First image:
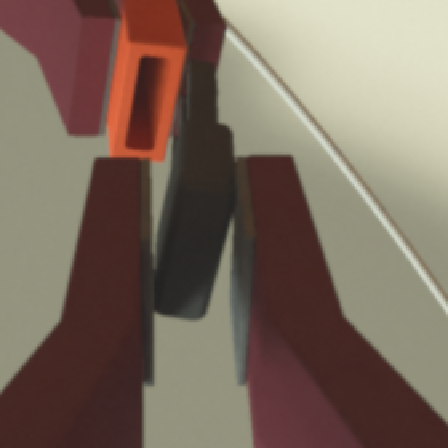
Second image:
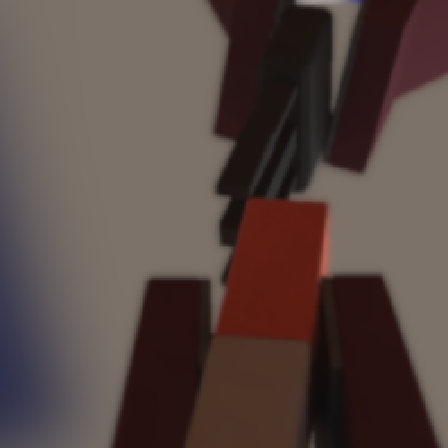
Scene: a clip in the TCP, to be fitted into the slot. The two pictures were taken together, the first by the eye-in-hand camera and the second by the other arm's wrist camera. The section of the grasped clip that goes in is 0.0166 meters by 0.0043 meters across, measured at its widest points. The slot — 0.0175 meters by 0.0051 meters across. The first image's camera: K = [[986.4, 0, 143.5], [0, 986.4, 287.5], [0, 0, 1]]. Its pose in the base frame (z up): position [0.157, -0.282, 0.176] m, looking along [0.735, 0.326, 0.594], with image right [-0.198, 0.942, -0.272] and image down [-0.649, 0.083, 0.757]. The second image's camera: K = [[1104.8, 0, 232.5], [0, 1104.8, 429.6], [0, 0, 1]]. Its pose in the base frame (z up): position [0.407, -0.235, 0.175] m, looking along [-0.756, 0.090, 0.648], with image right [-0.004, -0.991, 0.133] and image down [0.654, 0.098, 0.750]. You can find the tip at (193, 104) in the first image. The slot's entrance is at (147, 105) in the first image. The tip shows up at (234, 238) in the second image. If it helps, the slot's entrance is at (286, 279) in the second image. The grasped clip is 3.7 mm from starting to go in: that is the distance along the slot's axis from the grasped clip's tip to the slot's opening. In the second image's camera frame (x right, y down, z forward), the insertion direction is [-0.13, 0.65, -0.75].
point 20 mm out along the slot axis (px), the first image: (156, 173)
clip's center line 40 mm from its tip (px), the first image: (193, 239)
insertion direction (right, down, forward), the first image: [-0.07, -0.65, 0.76]
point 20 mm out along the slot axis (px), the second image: (300, 197)
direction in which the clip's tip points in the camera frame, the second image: [-0.25, 0.69, -0.68]
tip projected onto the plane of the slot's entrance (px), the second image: (230, 254)
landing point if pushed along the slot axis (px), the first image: (190, 93)
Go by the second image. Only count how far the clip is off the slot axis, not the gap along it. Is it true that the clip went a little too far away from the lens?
No
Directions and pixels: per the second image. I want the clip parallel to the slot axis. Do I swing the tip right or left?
right
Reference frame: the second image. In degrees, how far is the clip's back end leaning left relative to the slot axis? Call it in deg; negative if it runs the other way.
-6.3
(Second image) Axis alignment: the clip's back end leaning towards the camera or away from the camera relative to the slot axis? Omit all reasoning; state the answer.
towards
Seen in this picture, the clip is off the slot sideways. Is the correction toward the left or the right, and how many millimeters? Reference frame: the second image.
Toward the right, 7.2 mm
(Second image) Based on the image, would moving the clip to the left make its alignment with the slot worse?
Yes
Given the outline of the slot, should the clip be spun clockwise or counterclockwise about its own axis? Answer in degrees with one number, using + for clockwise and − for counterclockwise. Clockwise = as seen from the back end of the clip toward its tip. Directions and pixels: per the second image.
-0.9
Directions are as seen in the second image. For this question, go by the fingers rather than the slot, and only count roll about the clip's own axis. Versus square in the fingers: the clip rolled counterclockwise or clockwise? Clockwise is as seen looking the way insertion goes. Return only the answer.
clockwise
